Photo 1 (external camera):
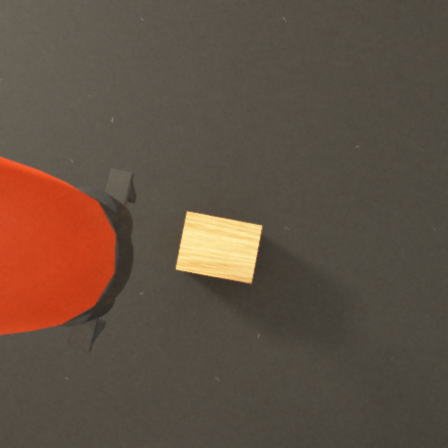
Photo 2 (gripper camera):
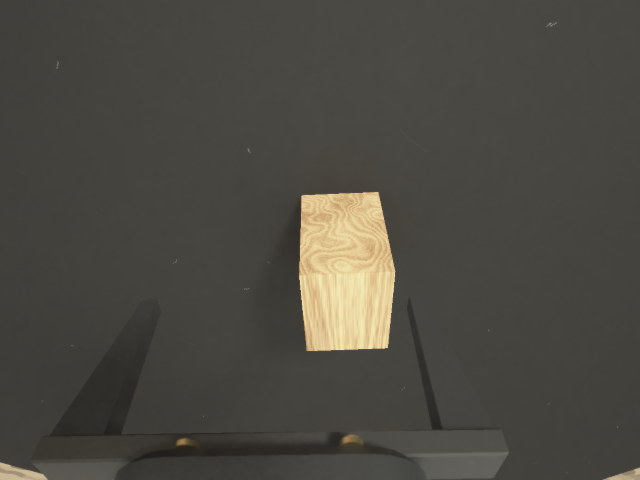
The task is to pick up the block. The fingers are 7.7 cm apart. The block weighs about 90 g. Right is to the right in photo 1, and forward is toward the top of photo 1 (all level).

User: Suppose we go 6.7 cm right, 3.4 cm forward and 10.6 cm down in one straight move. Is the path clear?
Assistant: No.
